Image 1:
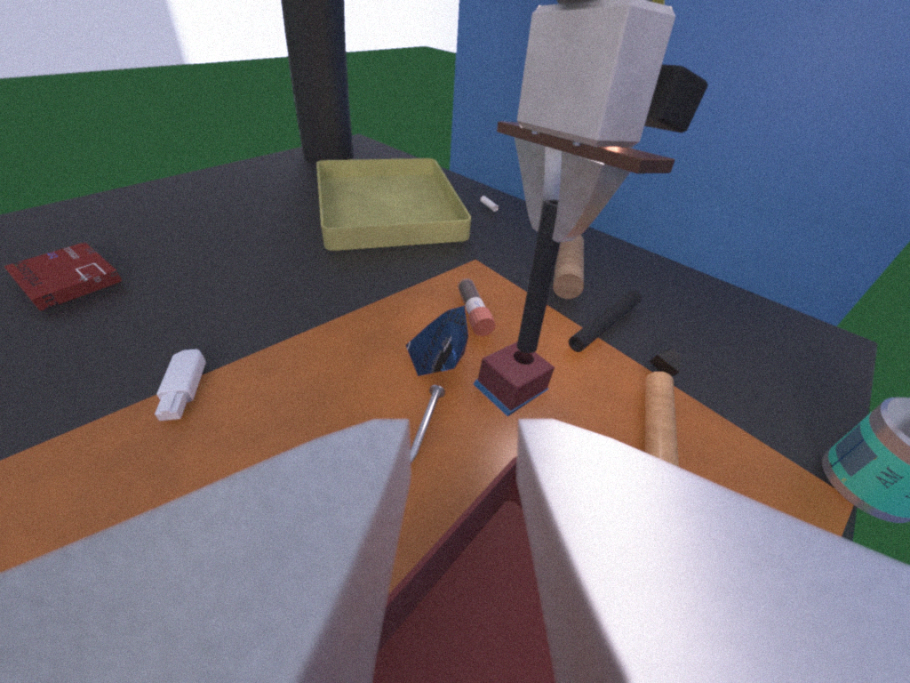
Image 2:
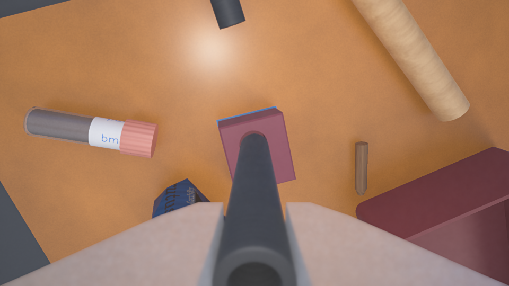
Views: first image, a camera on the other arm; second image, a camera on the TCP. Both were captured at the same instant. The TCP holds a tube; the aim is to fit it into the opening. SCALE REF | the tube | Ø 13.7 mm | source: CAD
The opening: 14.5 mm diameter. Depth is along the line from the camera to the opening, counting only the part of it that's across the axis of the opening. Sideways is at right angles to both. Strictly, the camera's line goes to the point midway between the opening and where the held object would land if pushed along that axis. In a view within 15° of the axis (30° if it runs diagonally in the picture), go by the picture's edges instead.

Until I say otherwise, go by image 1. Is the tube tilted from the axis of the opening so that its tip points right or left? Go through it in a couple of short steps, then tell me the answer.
Tip at [526, 347]
50 mm back along its center line: [540, 279]
If it were straight, that would be at [545, 284]
The difference has a component of 5.8 px left
At about 1.66 px/mm, that's 5.8 / 1.66 = 3.5 mm
Its rear end leans asin(3.5 / 50) = 4° that way, so its tip points right
=> Right
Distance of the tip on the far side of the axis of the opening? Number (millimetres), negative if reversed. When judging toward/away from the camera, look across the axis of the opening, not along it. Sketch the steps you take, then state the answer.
Image 1: tip at [526, 347], opening at [523, 357]
Image 2: tip at [254, 147], opening at [253, 144]
Let g be the gap along the axis, d the offset away from image 1's camera, and s the offset to the right in image 1
s ≈ 0.0 mm
In image 1 it looks 7.1 mm out along the axis: 0.77 g + 0.64 d = 7.1
In image 2 it looks 1.6 mm out along the axis: 0.27 g - 0.91 d - 0.33 s = 1.6
Solving: g = 8.6 mm, d = 0.8 mm
=> 0.8
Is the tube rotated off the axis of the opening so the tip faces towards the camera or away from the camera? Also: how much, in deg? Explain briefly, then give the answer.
If it were straight, the tube would be seen about 52° from end-on
It's seen about 58° from end-on
Its rear end leans 58 - 52 = 6° away from the camera, so its tip points towards the camera
=> 6 degrees towards
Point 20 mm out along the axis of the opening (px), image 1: [530, 335]
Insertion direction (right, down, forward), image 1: [-0.13, 0.78, 0.62]
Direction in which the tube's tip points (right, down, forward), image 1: [-0.09, 0.85, 0.52]
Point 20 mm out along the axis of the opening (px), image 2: [258, 154]
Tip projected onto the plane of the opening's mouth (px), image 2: [252, 143]
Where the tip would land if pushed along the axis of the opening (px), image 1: [523, 356]
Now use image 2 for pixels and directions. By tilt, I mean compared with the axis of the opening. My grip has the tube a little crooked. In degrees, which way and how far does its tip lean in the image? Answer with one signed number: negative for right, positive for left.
-6°
